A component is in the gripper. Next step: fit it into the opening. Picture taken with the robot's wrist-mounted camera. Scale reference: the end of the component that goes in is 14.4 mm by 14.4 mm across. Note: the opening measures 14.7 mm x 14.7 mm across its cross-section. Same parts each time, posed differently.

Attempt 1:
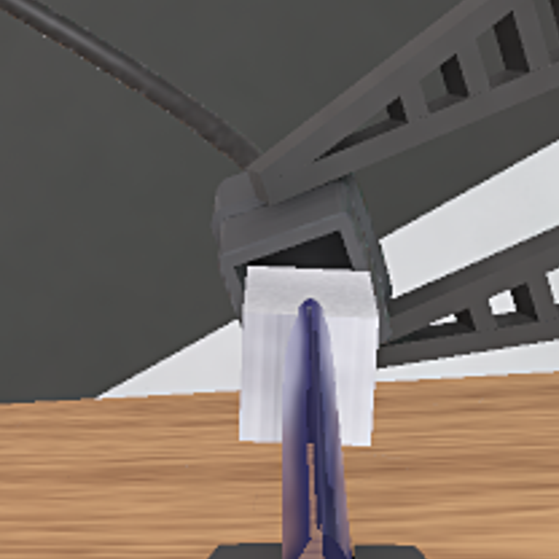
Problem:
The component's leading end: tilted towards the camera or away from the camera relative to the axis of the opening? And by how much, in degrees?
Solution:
away, 1°
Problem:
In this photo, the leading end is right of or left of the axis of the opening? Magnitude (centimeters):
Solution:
0.0 cm
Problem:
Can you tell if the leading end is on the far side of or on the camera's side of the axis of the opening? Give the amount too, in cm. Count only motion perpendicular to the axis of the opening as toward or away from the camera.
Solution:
camera's side, 0.2 cm

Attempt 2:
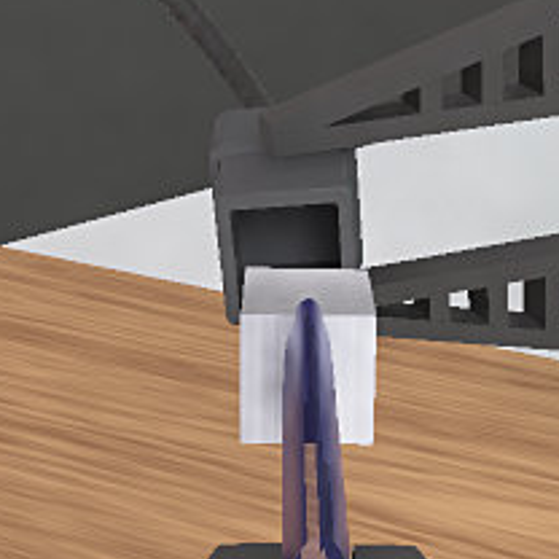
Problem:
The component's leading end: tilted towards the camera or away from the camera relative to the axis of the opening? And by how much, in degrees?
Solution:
away, 6°
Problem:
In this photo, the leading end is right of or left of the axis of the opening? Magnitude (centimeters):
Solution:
right, 0.2 cm
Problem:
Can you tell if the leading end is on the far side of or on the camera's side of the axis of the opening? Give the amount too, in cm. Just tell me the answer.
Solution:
camera's side, 0.1 cm
